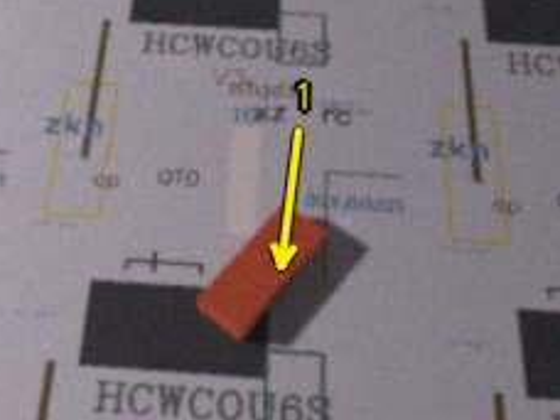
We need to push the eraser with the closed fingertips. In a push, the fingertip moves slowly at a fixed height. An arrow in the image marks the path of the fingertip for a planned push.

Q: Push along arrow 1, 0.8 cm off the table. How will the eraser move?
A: It slides, and turns clockwise by about 15° (seen from above).
